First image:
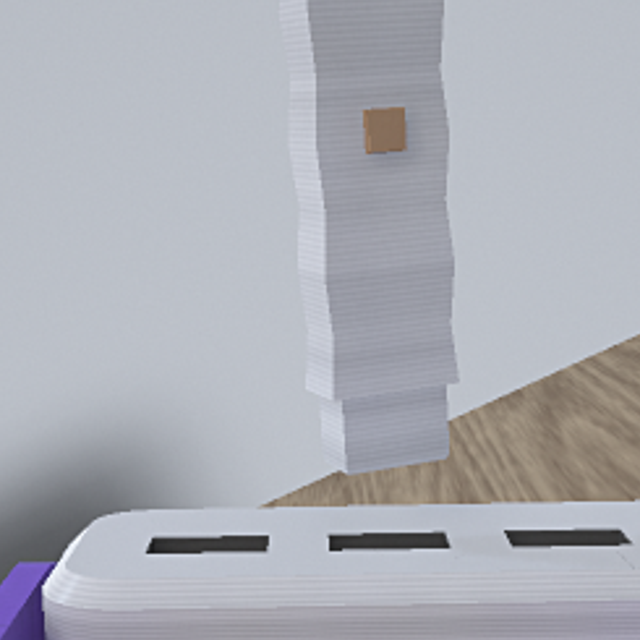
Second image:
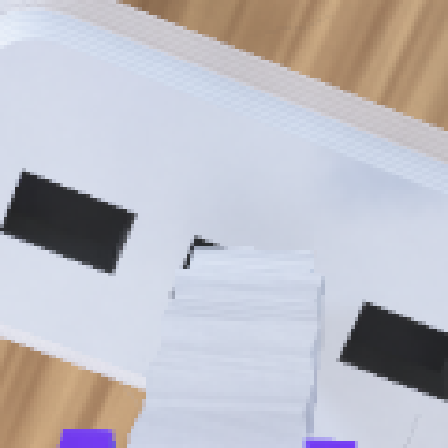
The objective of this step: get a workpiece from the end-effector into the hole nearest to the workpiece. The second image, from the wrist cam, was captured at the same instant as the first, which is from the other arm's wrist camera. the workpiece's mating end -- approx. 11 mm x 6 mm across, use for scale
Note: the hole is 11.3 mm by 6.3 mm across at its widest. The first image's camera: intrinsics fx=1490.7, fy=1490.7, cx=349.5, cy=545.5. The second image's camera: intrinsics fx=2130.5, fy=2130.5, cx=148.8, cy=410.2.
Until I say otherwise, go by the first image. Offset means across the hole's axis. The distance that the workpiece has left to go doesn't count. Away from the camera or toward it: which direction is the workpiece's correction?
Toward the camera.
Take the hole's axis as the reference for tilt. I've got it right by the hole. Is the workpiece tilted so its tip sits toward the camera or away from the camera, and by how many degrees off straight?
Tip away from the camera, 3°
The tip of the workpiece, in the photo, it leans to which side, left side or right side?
right
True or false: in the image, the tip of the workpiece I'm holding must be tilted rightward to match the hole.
False
